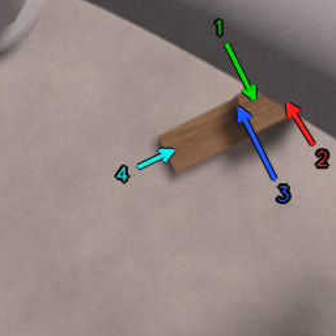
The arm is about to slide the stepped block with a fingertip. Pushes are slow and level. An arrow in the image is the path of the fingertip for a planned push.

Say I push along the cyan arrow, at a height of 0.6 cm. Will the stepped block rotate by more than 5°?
No.
